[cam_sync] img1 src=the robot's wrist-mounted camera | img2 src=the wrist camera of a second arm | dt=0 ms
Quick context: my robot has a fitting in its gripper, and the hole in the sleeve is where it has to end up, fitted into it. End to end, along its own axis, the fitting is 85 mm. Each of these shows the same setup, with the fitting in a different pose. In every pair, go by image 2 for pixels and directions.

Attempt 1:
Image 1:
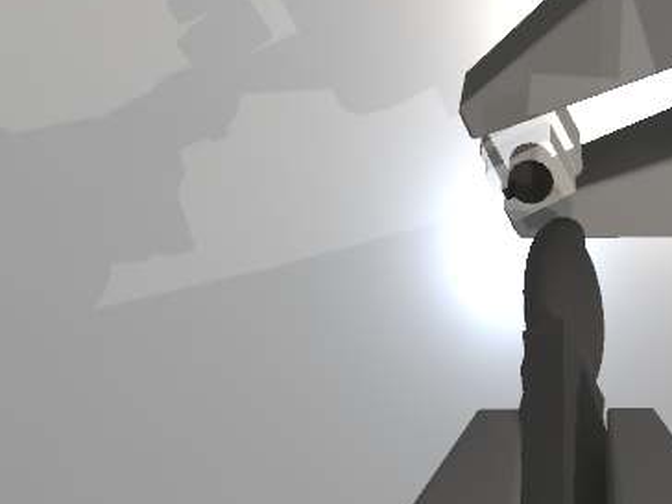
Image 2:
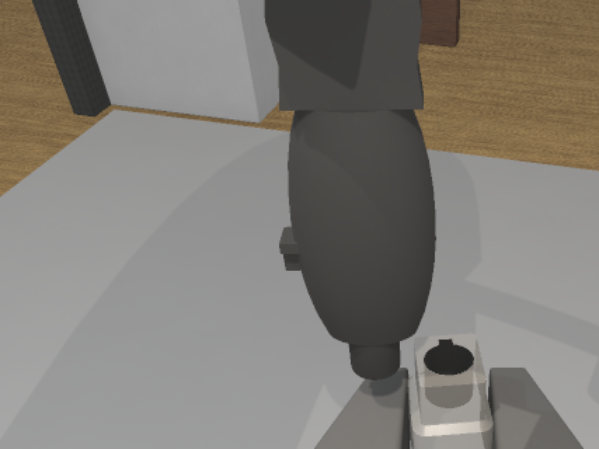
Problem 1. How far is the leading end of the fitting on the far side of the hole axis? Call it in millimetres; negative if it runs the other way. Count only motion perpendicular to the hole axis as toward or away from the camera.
-1
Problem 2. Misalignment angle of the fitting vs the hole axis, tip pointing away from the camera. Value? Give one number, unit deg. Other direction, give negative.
0
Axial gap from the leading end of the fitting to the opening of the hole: 0 mm

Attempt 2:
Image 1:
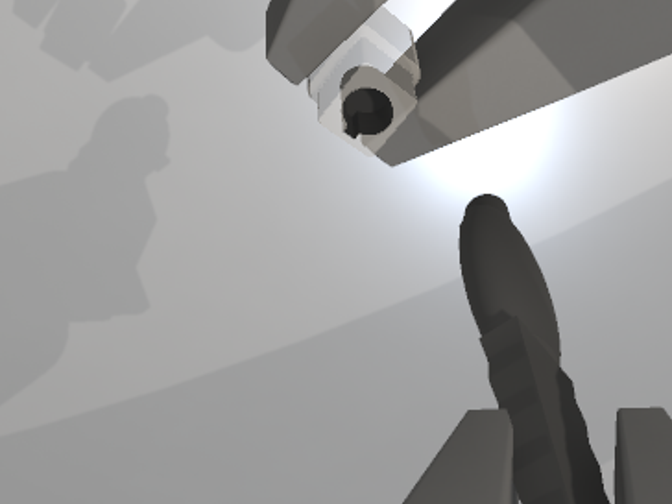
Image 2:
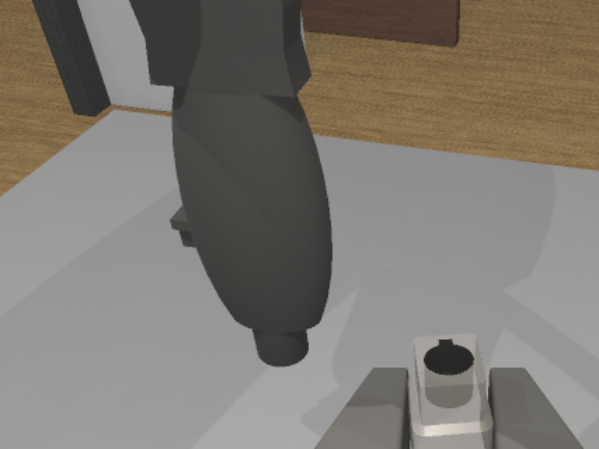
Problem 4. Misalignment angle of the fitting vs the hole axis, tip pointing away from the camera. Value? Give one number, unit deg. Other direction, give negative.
+3
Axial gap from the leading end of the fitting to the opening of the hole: 3 mm

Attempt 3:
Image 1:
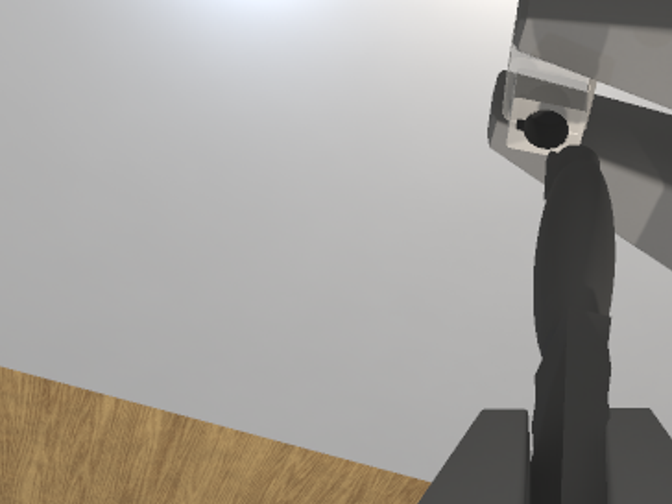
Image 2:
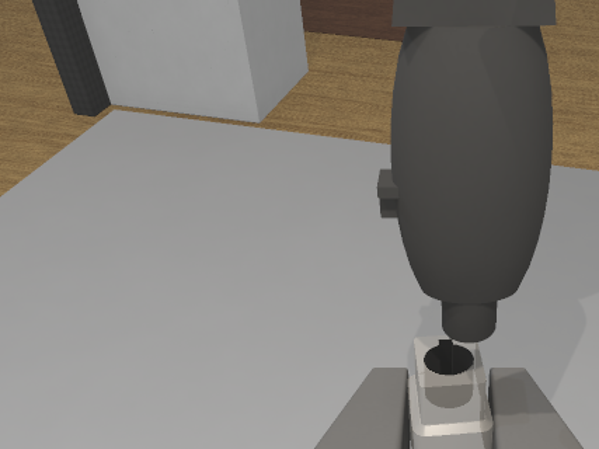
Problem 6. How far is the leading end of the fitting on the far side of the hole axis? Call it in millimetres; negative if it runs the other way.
-5
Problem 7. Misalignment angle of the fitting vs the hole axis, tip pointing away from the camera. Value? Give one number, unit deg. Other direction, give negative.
+1
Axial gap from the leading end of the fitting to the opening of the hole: 10 mm

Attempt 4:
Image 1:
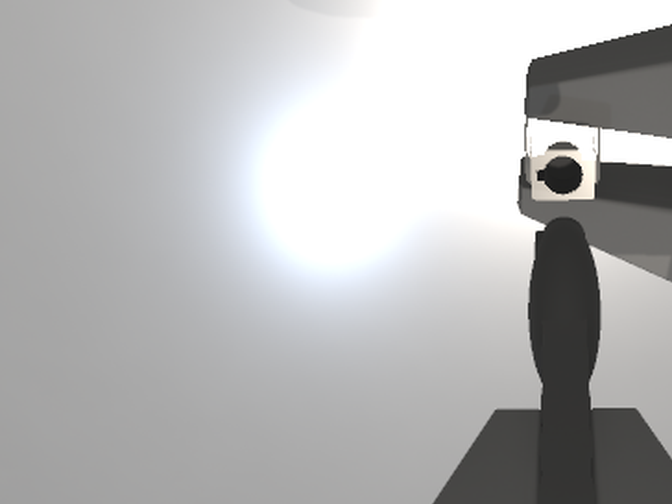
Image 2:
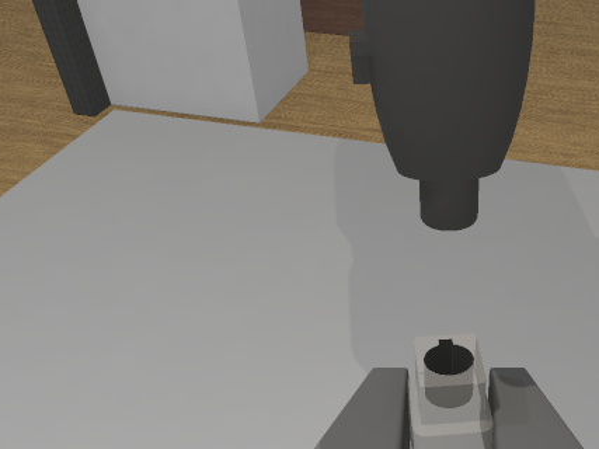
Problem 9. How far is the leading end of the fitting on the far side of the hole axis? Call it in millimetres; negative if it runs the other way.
0
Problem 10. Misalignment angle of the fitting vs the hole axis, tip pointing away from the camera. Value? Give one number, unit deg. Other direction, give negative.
0
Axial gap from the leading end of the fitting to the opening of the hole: 26 mm

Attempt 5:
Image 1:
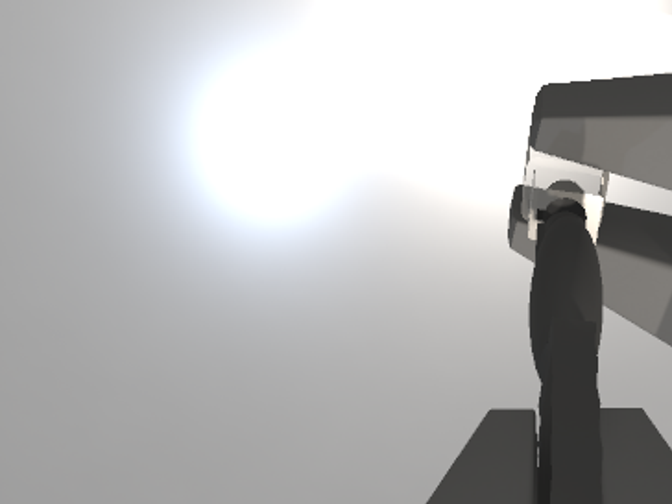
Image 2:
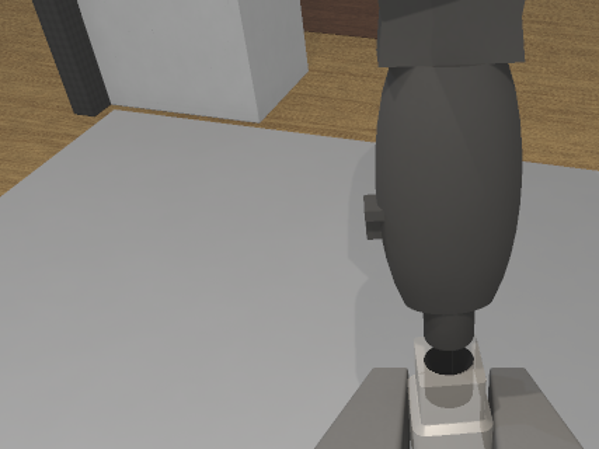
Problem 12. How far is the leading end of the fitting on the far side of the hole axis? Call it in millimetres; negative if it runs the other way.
0
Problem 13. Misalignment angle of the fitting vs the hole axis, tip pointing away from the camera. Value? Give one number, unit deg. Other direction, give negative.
0
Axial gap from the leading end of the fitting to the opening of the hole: 5 mm

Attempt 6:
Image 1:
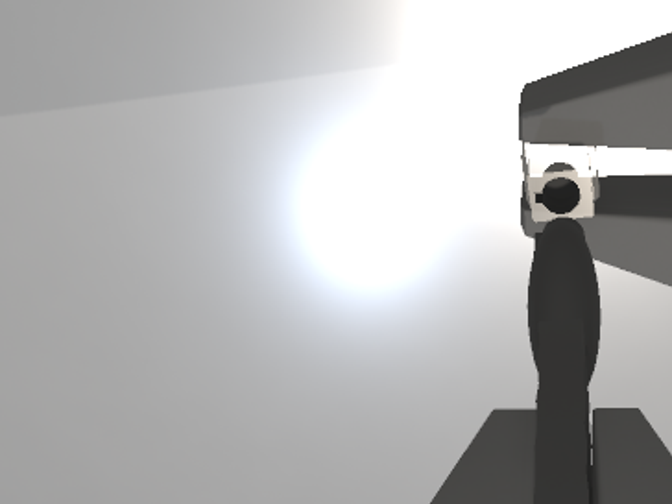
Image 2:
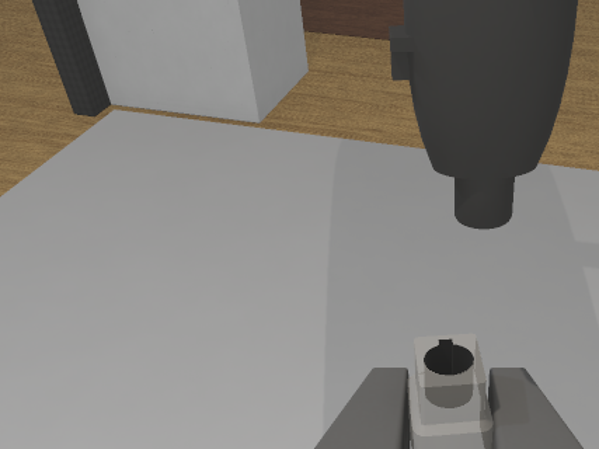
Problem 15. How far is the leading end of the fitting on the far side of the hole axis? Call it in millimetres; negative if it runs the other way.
0
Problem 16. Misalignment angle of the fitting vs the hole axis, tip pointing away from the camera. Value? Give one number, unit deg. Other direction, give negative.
0
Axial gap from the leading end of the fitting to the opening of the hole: 26 mm
